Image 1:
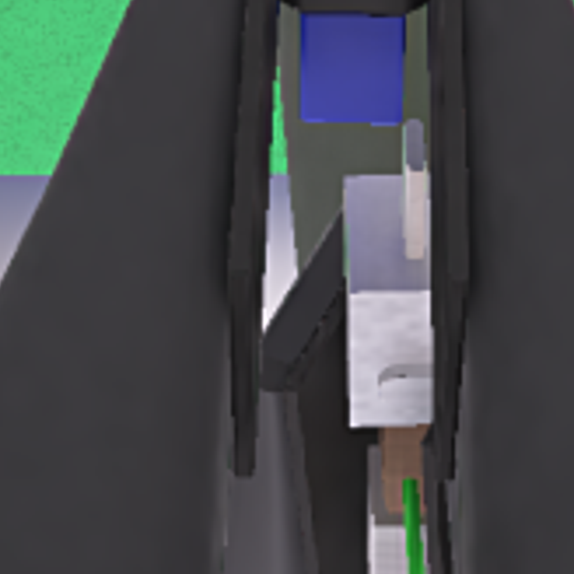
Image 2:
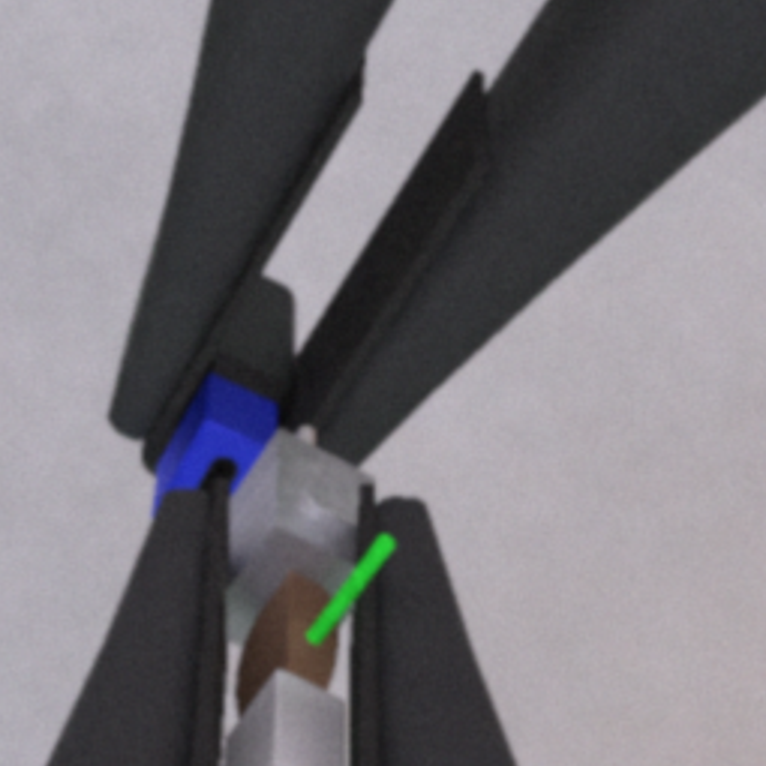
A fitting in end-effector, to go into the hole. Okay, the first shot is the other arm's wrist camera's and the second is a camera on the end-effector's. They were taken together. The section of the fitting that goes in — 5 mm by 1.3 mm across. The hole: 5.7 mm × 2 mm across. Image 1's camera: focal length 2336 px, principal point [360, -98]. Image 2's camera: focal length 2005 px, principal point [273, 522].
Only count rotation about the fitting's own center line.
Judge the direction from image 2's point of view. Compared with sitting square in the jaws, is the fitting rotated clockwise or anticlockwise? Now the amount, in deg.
clockwise, 29.0°
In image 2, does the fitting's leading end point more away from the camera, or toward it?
away
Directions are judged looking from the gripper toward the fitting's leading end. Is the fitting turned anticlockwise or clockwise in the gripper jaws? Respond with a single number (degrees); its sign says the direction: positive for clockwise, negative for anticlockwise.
29.0
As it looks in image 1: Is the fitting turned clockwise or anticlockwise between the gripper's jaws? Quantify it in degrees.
anticlockwise, 29.0°
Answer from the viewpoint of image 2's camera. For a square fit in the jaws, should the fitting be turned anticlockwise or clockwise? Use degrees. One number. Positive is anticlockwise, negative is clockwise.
29.0
